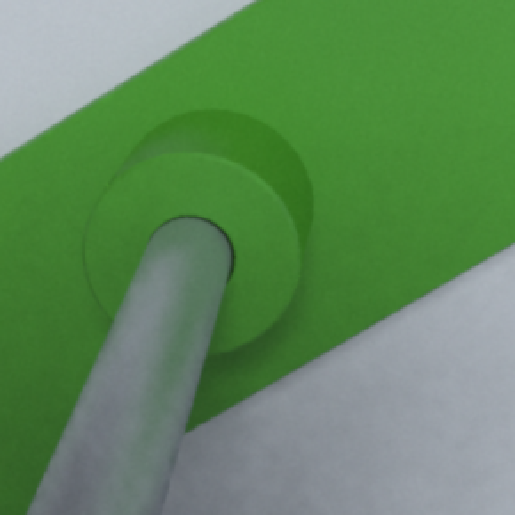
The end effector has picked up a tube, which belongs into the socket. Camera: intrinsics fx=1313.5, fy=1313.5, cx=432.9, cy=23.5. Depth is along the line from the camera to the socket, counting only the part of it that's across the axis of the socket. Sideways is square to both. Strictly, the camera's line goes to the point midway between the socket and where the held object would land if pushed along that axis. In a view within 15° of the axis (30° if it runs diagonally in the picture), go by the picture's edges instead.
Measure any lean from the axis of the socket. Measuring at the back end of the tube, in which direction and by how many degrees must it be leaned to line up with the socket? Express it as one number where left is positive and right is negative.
+2°

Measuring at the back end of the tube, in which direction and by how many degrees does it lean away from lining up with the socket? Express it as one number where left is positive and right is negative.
-2°
